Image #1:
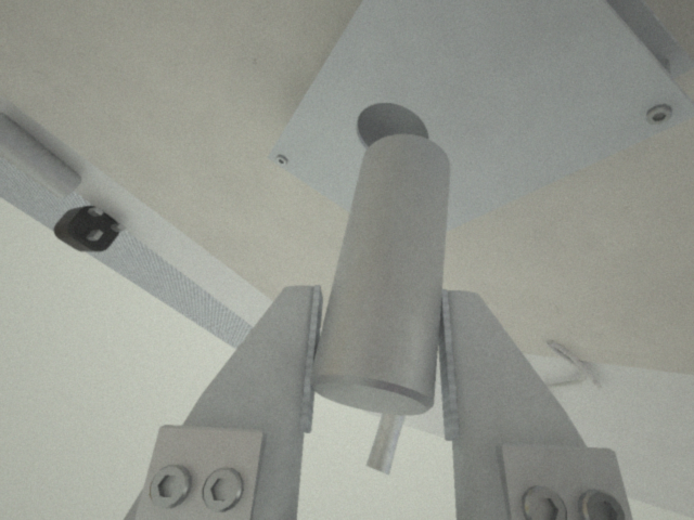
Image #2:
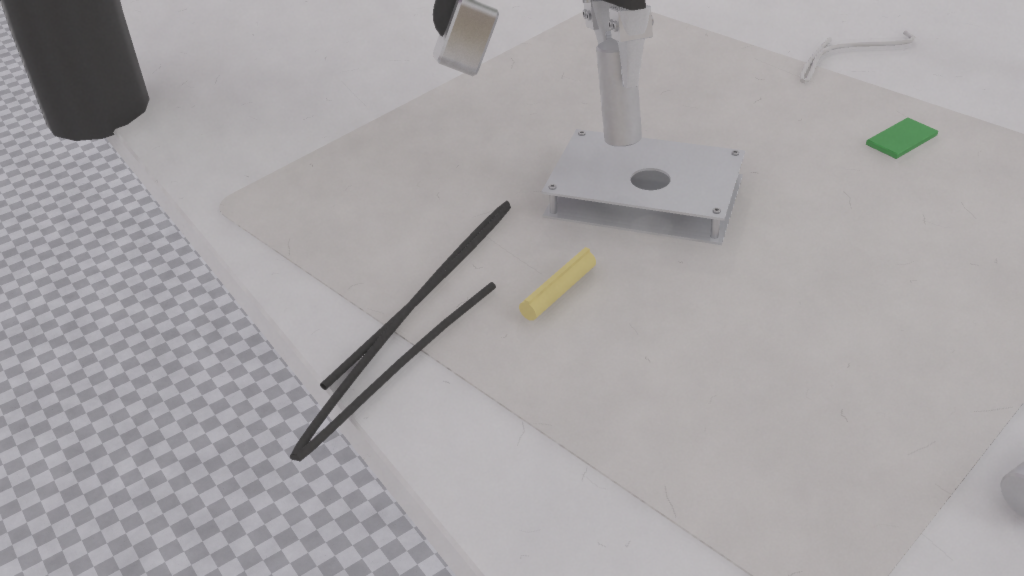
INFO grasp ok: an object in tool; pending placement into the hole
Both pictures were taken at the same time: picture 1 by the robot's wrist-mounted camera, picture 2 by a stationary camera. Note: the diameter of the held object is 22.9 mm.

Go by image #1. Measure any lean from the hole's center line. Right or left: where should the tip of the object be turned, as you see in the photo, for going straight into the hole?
right
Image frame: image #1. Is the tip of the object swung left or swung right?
It's swung left.
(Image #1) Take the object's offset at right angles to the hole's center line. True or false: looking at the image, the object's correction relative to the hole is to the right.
False
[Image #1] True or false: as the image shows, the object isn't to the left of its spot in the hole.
True
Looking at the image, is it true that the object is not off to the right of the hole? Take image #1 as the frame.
No
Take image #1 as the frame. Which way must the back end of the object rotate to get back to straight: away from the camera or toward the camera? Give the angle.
Away from the camera, 4°
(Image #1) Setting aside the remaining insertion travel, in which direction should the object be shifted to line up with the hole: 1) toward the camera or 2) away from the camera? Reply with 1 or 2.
2
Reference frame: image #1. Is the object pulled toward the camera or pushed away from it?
pulled
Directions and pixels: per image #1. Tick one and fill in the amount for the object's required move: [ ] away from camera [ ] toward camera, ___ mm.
Away from camera, 16.3 mm
